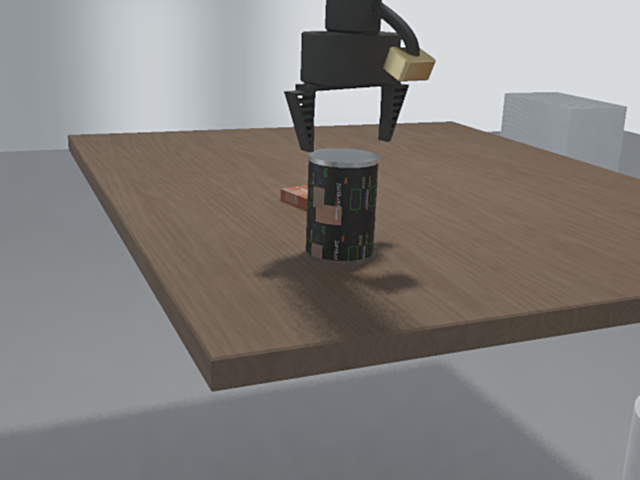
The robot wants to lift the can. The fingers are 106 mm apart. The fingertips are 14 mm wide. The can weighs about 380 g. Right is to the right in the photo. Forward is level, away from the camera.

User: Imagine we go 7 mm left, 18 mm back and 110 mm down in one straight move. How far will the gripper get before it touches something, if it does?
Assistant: About 70 mm
